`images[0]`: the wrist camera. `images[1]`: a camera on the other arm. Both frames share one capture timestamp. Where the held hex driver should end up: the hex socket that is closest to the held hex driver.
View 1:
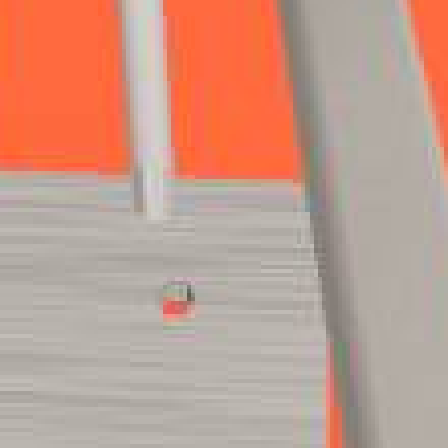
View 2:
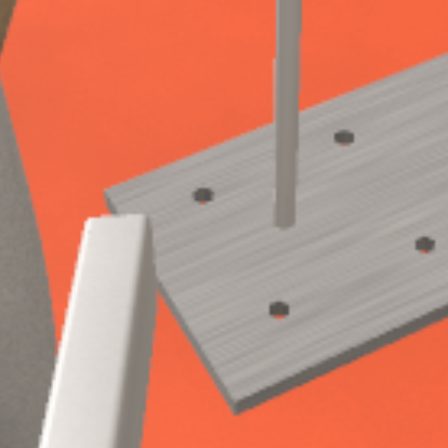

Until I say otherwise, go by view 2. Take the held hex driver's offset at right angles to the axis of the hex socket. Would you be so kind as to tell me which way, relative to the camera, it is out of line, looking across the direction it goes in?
Away from the camera
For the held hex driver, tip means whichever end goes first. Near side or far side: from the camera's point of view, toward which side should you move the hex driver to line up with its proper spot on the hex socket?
Near side
